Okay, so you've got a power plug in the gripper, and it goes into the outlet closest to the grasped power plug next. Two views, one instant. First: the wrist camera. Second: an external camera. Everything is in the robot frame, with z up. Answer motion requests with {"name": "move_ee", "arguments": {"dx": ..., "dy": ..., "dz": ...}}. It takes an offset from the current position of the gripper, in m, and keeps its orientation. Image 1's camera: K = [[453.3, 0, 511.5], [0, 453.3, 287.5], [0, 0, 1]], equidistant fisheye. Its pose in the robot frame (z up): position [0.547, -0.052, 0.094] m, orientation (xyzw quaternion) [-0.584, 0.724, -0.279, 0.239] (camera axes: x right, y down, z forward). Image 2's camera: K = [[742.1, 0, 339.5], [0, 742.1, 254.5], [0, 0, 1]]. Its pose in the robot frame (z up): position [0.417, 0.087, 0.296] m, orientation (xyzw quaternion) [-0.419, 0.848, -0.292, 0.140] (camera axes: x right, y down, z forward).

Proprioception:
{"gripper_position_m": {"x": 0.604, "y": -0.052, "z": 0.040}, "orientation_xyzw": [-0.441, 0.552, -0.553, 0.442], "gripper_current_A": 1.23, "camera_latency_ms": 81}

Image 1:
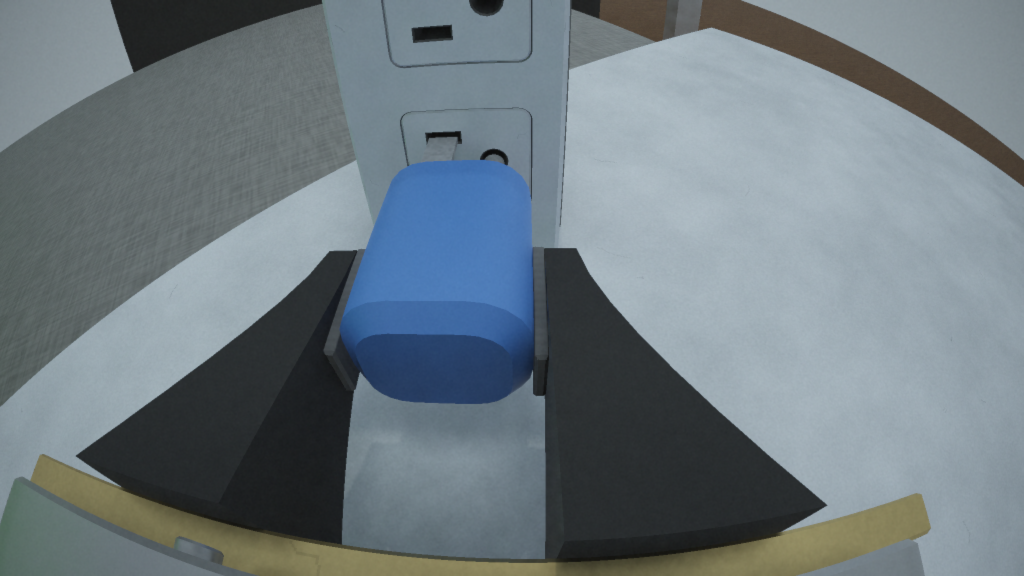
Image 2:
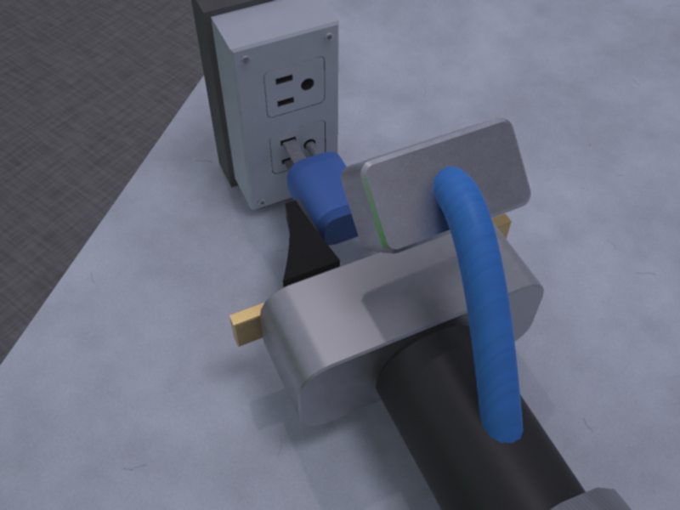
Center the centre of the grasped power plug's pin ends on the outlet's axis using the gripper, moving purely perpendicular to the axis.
{"name": "move_ee", "arguments": {"dx": 0.000, "dy": 0.000, "dz": 0.000}}
